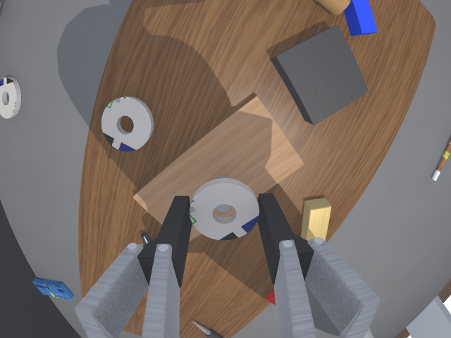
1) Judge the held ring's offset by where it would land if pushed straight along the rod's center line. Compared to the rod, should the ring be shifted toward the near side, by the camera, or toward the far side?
Toward the near side, 1.5 mm.
